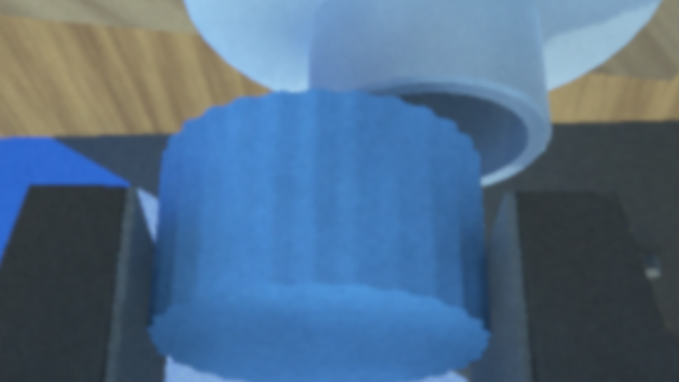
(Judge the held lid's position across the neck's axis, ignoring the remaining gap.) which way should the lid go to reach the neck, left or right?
right
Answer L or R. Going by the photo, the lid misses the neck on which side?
L
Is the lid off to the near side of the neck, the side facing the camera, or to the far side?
near
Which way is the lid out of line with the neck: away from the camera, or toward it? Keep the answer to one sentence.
It is out of line toward the camera.
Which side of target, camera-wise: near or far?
Near.
